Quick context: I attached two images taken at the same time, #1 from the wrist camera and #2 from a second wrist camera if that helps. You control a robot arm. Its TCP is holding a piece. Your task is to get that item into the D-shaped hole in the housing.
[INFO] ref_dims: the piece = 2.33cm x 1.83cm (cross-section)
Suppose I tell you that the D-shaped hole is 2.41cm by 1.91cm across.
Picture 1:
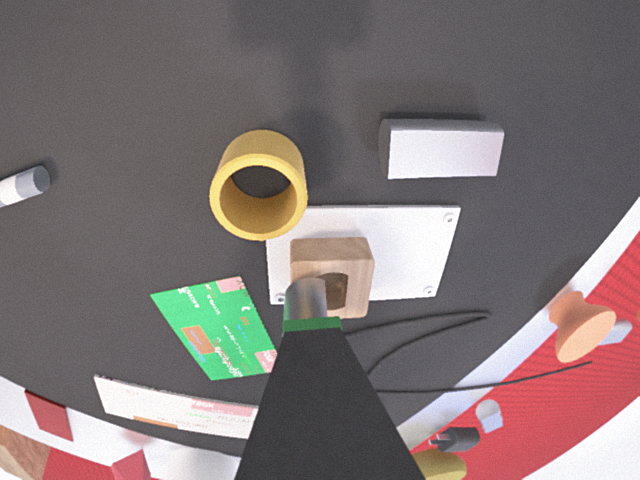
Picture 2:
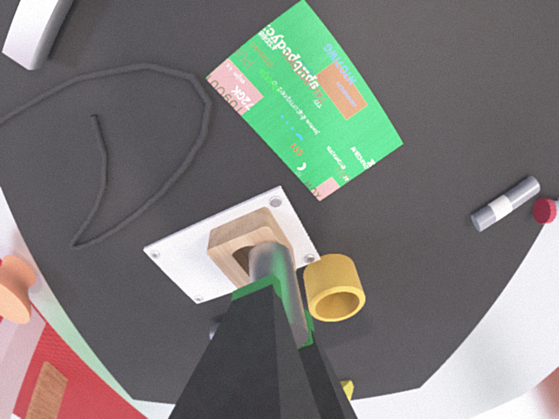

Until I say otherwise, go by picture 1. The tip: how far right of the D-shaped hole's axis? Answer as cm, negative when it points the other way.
-1.0
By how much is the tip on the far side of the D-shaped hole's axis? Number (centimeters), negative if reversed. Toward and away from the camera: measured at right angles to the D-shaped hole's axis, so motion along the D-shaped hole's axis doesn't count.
-0.1
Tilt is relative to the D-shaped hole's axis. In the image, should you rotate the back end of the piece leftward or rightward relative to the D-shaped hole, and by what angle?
Rightward, 3°
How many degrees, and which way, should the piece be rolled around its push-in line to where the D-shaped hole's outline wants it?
4° clockwise.
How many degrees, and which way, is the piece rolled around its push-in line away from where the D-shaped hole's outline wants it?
4° counterclockwise.
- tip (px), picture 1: [310, 297]
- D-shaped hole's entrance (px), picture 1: [331, 292]
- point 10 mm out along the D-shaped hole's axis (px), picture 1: [334, 308]
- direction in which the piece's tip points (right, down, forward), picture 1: [-0.04, -0.57, 0.82]
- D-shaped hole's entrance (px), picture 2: [252, 262]
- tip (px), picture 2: [269, 259]
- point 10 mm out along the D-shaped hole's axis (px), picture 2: [252, 276]
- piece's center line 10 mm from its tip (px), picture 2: [271, 273]
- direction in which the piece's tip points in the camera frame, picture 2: [-0.11, -0.56, 0.82]
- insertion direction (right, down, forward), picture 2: [-0.07, -0.58, 0.81]
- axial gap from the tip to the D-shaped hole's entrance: 0.3 cm
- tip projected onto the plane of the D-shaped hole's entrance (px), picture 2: [269, 256]
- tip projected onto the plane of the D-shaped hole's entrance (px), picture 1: [310, 293]
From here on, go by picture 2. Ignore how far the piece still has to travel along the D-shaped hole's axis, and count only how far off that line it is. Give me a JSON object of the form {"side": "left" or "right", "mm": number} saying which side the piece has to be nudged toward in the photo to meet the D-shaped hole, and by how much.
{"side": "left", "mm": 9}
